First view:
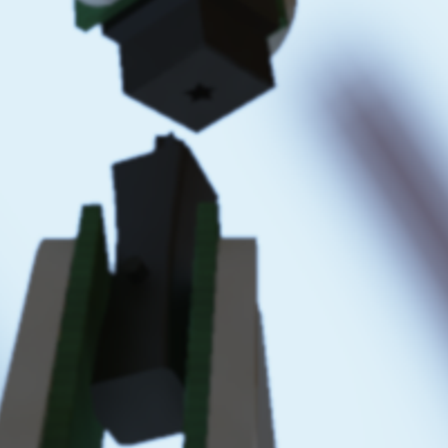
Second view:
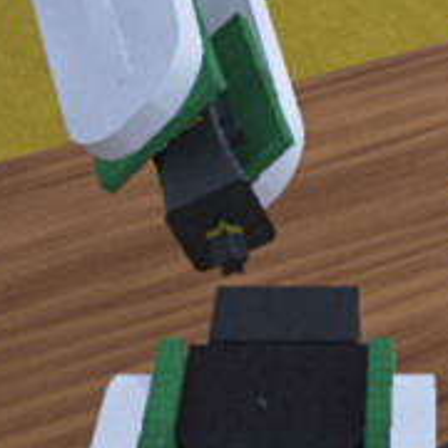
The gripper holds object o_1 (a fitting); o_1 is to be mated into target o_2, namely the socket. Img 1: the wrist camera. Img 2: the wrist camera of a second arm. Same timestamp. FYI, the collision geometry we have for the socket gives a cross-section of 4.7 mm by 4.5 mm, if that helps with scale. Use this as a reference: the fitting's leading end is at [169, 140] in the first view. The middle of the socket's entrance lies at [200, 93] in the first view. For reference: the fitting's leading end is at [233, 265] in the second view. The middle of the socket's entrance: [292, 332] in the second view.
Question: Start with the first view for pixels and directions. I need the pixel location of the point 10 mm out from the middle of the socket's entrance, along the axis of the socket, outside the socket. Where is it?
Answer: [208, 155]
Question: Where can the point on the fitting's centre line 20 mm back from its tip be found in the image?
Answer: [158, 258]
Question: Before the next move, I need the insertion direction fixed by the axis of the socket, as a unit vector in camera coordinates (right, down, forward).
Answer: [-0.15, -0.80, 0.58]
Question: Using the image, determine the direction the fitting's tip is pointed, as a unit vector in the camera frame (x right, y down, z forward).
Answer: [-0.01, -0.64, 0.77]
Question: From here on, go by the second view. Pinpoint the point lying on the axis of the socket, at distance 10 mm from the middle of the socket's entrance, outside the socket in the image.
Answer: [298, 271]
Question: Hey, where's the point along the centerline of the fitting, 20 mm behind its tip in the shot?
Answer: [204, 168]
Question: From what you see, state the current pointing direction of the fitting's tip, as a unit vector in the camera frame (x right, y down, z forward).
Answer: [0.28, 0.56, -0.78]
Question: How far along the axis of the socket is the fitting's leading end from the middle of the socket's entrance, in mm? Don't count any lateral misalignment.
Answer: 10.8 mm
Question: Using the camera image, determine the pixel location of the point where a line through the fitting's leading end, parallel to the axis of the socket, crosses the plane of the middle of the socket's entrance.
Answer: [222, 332]
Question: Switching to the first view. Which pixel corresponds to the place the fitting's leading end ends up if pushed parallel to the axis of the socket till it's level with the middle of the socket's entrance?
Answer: [161, 71]
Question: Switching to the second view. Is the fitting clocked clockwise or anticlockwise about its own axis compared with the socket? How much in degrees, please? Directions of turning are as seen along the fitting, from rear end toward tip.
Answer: 19° clockwise
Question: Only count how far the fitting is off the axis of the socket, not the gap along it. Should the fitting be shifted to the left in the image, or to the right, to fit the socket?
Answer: It should be shifted to the right.
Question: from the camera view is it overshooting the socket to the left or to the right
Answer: to the left
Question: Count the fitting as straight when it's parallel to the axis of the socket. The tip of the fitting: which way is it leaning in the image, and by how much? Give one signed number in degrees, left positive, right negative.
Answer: -16°
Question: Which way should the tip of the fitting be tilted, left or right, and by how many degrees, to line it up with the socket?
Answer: Left, 16 degrees
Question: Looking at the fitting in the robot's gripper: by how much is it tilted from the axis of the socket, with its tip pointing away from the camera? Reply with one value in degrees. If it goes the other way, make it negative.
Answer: -6
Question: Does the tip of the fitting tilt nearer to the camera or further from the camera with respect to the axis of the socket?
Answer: nearer
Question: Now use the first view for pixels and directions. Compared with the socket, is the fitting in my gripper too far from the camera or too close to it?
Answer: It's too close to the camera.
